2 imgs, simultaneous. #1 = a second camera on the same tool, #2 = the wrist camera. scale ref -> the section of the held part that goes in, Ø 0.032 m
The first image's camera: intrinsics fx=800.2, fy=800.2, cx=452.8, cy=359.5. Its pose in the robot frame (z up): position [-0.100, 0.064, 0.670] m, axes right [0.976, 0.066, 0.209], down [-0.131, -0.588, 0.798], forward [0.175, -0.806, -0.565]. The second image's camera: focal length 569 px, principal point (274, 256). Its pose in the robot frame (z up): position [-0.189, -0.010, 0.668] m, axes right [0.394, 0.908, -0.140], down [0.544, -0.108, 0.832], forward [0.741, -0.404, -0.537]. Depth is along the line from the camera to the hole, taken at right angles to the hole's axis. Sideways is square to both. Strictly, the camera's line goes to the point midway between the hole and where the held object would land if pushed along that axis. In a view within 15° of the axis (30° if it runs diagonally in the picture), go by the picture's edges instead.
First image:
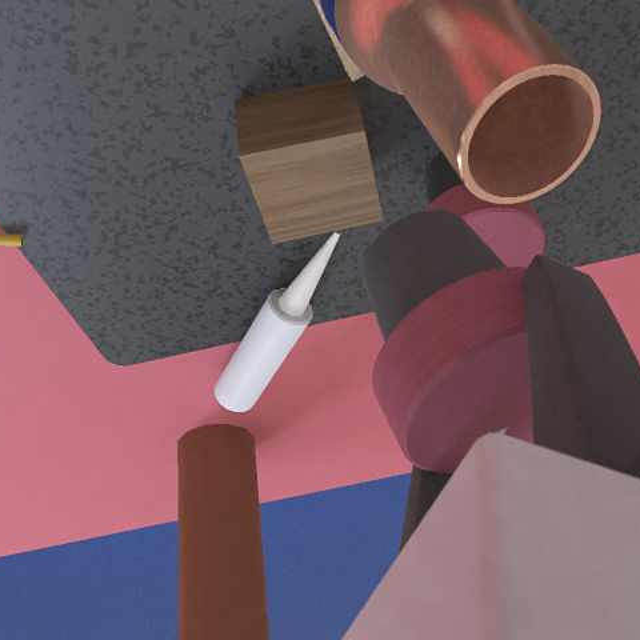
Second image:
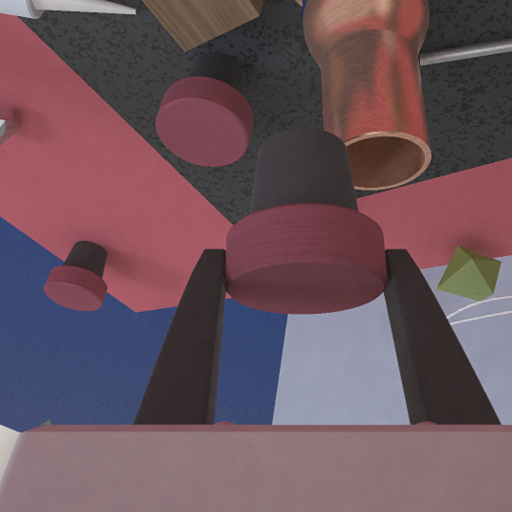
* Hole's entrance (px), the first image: (531, 139)
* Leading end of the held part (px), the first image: (418, 258)
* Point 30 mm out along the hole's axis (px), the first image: (596, 219)
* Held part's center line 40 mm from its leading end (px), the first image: (496, 387)
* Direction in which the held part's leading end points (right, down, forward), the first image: [-0.42, -0.72, 0.56]
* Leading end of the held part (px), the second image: (302, 154)
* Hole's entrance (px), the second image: (377, 163)
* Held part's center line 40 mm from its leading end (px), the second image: (305, 276)
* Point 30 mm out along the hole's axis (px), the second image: (384, 240)
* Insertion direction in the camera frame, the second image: [0.00, -0.91, 0.41]
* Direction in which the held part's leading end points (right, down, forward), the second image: [0.00, -0.92, 0.39]
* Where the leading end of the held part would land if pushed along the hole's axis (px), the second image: (301, 121)
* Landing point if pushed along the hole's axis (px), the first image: (398, 224)
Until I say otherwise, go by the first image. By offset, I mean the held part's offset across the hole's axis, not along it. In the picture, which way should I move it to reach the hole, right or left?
right
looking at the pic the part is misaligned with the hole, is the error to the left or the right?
to the left
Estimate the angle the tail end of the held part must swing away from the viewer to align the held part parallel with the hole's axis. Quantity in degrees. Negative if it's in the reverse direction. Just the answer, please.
-1
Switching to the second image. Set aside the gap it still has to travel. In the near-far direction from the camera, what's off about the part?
It's too near the camera.
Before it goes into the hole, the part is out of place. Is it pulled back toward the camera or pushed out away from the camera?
Pulled back
